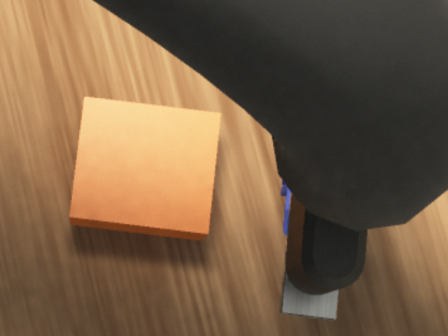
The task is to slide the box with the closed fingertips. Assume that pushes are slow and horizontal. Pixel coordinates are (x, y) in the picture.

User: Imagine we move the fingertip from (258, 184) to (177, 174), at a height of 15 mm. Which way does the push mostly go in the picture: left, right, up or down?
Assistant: left

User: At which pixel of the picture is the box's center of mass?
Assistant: (144, 169)

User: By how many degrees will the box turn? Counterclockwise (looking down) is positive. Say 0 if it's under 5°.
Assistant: 0
